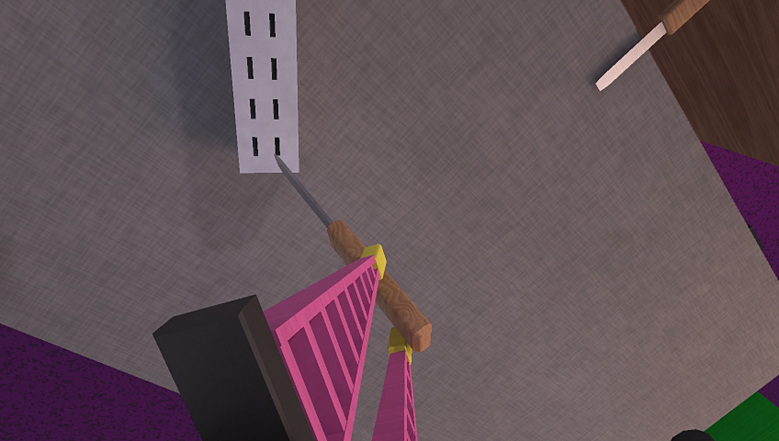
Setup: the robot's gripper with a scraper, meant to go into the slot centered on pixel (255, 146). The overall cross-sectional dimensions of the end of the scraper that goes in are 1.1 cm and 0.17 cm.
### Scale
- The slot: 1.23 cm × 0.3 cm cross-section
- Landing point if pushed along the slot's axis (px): [276, 146]
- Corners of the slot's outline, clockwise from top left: [252, 137], [257, 137], [258, 155], [253, 155]
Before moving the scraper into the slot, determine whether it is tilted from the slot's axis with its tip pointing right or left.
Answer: Left
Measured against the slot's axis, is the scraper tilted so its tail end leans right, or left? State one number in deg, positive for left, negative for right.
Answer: -27
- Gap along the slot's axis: 26.7 mm
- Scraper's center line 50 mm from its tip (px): [318, 211]
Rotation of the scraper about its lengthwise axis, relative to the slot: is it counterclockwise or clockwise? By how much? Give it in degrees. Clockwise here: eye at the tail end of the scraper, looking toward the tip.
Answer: Counterclockwise, 18°
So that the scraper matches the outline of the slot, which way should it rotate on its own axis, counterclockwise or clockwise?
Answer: Clockwise
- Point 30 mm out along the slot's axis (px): [252, 162]
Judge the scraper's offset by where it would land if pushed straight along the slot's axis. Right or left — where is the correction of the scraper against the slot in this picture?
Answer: Left
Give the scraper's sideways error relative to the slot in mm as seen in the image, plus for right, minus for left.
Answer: +12.9 mm
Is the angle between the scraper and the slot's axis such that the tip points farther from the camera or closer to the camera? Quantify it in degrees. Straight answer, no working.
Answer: Closer, 14°
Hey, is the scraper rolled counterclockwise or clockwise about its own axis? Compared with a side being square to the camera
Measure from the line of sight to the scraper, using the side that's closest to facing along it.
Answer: Clockwise
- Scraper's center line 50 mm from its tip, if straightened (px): [276, 193]
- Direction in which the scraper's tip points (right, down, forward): [-0.58, -0.61, 0.55]
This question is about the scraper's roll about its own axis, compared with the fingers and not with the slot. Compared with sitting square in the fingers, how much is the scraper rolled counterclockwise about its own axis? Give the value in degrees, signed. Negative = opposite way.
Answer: 11
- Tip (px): [276, 159]
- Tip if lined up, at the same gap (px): [253, 160]
